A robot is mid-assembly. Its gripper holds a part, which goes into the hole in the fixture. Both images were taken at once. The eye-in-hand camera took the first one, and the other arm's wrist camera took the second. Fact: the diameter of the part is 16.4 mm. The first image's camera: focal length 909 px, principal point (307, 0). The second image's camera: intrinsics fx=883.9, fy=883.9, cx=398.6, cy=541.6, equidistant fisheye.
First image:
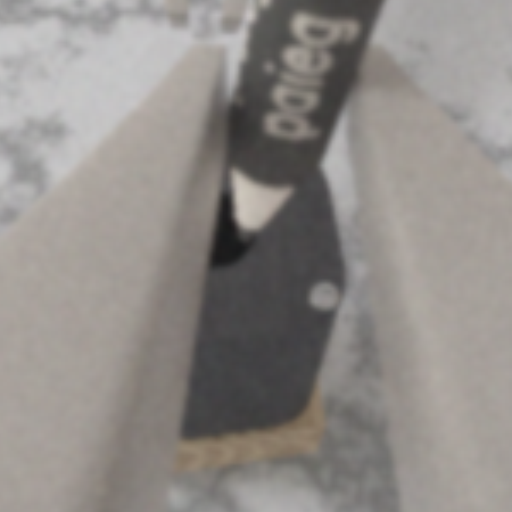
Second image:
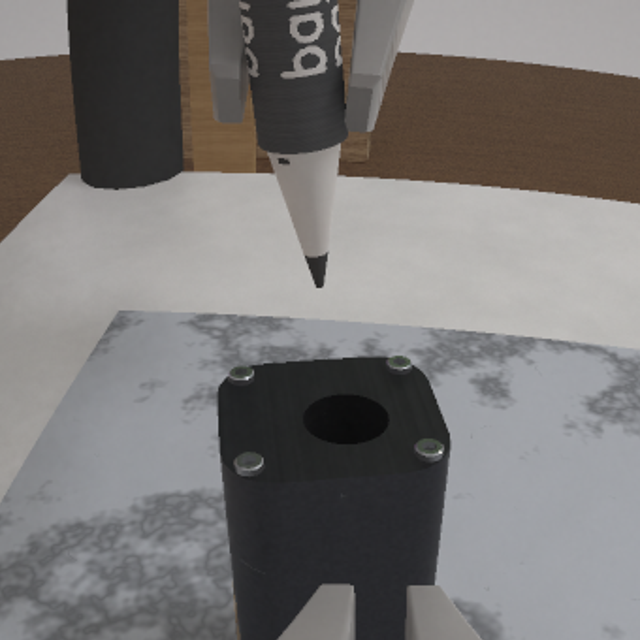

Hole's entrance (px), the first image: (215, 228)
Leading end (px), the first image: (245, 237)
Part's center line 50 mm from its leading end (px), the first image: (295, 71)
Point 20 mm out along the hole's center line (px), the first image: (216, 182)
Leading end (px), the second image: (319, 286)
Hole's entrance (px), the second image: (346, 418)
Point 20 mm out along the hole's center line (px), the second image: (347, 333)
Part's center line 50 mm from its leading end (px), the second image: (292, 42)
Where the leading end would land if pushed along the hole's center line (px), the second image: (319, 383)
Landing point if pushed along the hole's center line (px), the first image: (240, 289)
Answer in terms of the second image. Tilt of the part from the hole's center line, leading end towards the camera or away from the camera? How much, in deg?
Away, 2°
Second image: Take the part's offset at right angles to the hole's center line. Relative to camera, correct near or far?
Near
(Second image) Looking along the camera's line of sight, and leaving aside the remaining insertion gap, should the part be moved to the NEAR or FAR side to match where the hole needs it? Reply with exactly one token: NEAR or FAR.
NEAR
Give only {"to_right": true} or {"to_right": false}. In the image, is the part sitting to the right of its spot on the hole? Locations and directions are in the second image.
{"to_right": false}
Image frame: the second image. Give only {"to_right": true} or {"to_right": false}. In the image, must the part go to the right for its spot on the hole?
{"to_right": true}
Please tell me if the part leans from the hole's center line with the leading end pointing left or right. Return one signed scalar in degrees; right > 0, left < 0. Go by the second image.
6
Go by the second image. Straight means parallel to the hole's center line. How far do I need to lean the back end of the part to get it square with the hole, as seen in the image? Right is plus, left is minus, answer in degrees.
6°
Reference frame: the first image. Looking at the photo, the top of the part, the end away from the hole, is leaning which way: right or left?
right
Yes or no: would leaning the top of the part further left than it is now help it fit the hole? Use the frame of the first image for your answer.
yes
